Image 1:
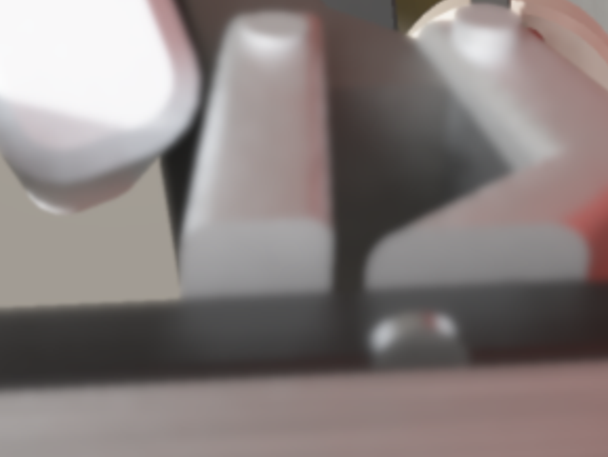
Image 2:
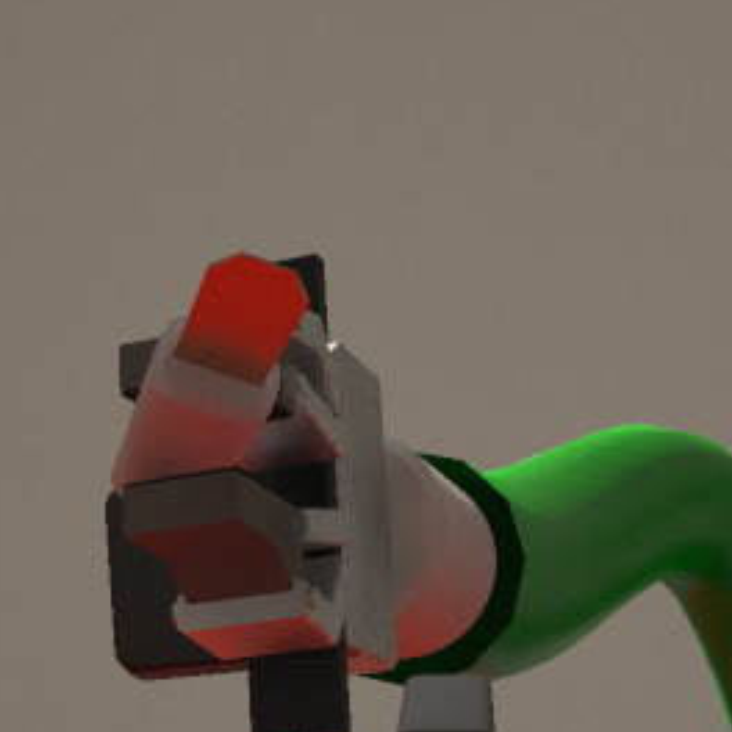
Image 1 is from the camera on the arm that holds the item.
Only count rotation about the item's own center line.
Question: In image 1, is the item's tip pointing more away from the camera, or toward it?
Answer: away
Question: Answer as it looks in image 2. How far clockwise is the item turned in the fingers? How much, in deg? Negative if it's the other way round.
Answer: 18
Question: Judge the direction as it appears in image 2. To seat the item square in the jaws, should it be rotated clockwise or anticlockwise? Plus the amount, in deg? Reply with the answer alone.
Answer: 18° anticlockwise
